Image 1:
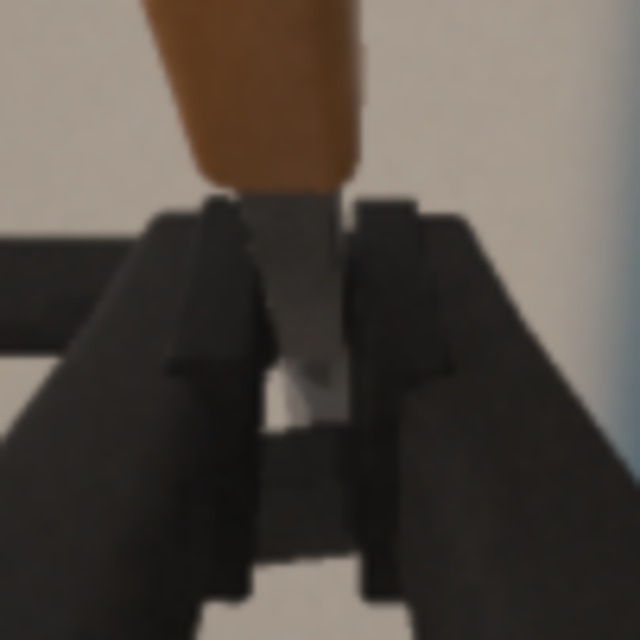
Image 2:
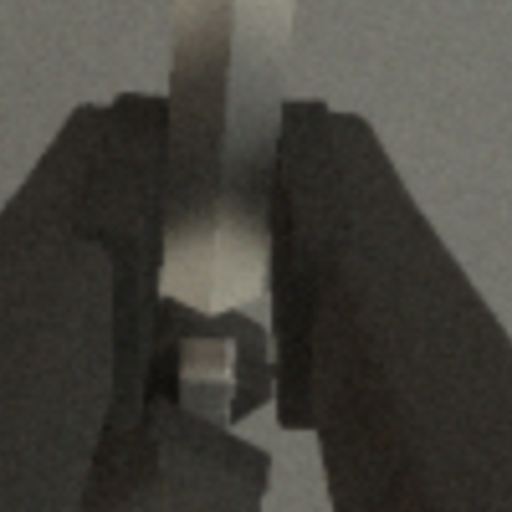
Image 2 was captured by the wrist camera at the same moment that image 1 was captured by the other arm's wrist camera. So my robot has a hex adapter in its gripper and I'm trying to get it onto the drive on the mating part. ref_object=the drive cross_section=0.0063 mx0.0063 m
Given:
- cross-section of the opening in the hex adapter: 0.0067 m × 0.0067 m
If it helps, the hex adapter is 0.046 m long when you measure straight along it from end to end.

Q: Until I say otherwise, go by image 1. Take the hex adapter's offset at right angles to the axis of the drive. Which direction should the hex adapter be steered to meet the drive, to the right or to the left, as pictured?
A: It should be steered to the left.
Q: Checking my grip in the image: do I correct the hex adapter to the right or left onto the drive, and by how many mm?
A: Left, 2.1 mm
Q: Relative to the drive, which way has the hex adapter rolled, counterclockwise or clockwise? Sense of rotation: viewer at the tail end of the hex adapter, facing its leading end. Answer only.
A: counterclockwise
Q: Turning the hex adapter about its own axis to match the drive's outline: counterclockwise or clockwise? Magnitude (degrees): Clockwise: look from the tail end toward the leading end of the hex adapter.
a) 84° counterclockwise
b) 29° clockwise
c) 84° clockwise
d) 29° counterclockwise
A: b
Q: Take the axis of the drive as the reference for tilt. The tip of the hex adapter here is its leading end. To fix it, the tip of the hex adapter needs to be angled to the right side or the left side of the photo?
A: It needs to be angled to the left side.
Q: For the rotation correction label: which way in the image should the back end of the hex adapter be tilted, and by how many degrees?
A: Right, 2°
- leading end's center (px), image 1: [342, 362]
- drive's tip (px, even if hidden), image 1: [316, 331]
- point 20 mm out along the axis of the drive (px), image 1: [324, 378]
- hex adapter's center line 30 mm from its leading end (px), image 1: [342, 420]
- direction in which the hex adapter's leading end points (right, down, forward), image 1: [0.01, -0.34, -0.94]
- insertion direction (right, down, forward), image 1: [-0.02, -0.34, -0.94]
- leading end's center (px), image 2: [212, 274]
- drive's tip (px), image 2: [208, 352]
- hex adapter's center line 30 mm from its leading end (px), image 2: [227, 75]
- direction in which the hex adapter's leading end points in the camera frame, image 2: [-0.09, 0.75, 0.65]
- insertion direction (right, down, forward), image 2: [-0.09, 0.77, 0.63]
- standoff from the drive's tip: 11.4 mm
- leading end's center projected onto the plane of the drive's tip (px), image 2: [207, 339]
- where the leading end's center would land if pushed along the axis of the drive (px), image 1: [338, 333]
